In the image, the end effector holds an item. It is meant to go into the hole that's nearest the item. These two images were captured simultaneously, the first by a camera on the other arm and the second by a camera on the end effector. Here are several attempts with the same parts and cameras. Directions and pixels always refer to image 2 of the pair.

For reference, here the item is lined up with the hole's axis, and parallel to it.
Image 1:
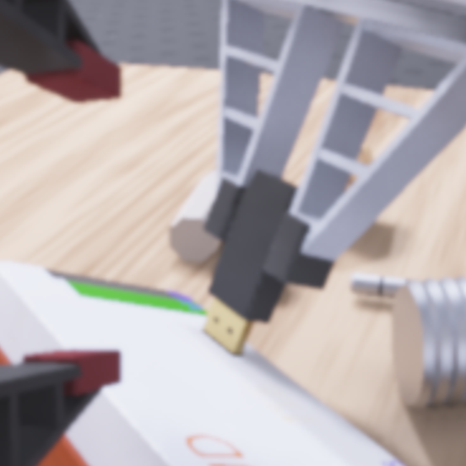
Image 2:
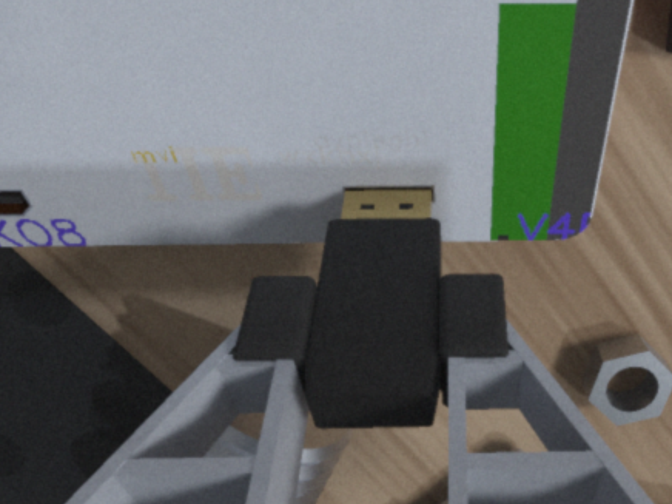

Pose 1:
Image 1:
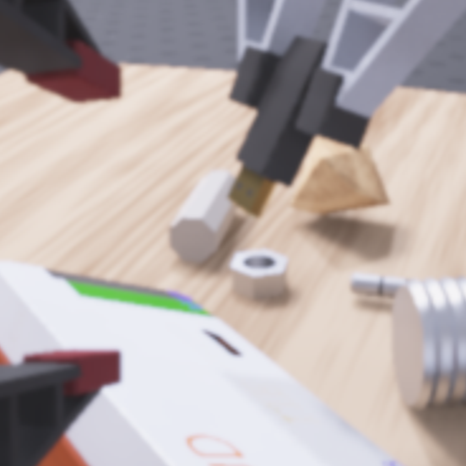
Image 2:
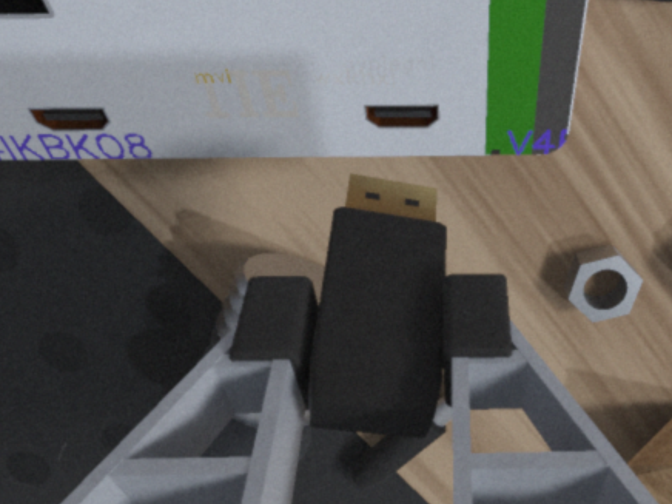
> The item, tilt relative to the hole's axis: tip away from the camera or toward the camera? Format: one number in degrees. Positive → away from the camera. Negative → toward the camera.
-5
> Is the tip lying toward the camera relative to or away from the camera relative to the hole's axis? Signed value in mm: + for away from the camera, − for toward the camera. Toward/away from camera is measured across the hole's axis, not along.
-8.5
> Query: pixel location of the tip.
(392, 189)
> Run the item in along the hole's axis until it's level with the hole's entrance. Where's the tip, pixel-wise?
(400, 78)

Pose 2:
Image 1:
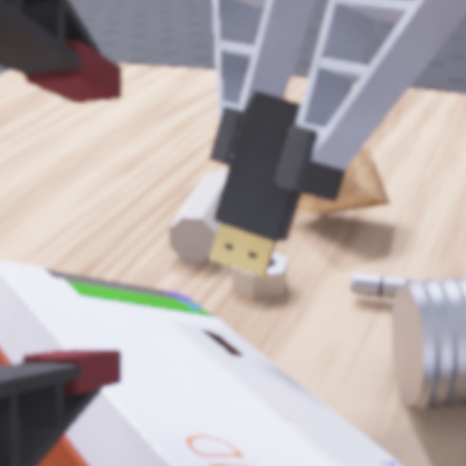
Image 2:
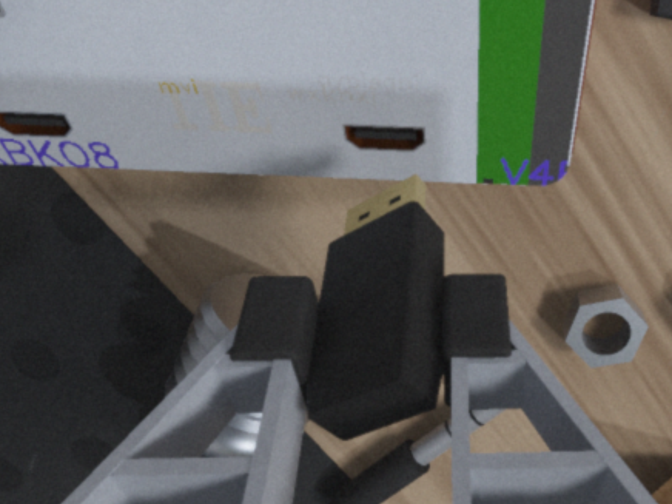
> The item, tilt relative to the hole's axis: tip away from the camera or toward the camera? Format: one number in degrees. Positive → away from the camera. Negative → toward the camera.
3
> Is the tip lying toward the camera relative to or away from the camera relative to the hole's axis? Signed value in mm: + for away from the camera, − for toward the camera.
-2.1
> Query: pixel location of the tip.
(389, 200)
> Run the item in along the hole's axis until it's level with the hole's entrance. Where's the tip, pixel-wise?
(402, 133)

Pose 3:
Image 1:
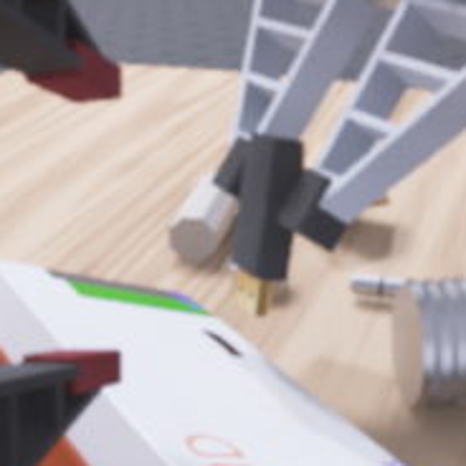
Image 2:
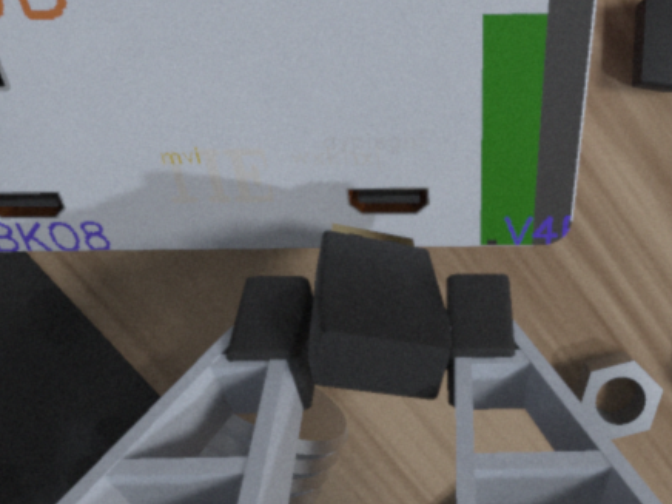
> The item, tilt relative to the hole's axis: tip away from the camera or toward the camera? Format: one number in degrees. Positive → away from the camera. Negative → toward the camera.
11
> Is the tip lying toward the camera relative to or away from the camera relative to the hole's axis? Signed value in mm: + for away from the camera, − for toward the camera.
2.8
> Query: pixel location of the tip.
(370, 242)
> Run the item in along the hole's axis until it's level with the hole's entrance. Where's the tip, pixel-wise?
(376, 212)

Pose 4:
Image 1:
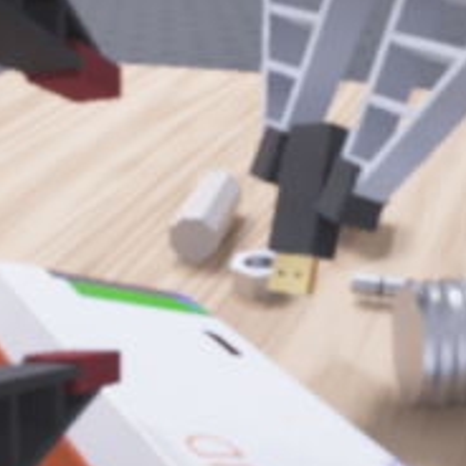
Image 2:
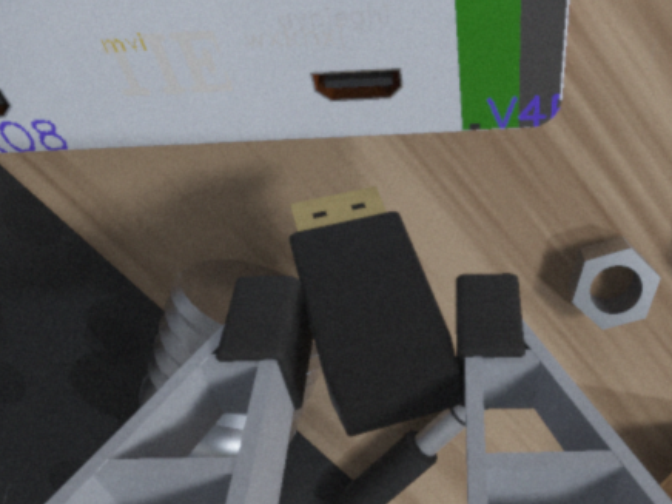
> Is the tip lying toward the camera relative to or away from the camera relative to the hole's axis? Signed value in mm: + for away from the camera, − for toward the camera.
12.0
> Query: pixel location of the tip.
(335, 204)
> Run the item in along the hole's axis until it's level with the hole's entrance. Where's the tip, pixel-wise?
(345, 143)

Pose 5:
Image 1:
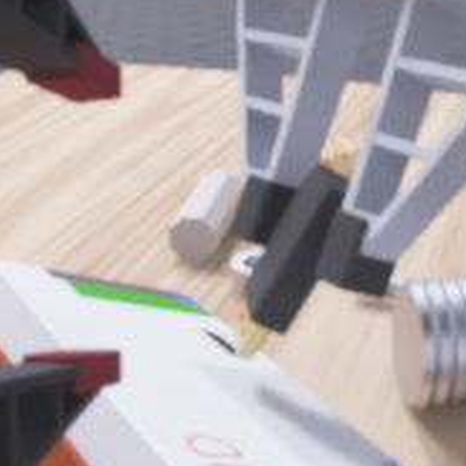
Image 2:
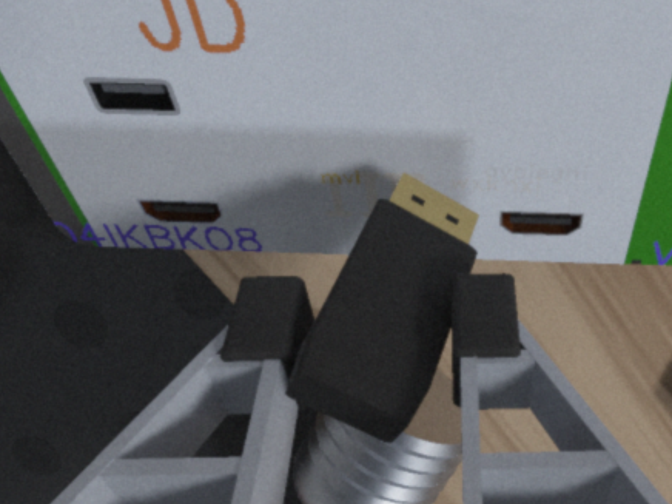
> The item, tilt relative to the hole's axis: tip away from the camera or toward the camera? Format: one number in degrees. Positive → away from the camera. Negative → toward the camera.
-1
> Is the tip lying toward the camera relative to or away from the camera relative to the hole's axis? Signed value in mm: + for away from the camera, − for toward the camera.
-10.8
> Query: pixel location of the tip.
(437, 201)
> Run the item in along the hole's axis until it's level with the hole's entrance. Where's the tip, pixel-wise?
(440, 172)
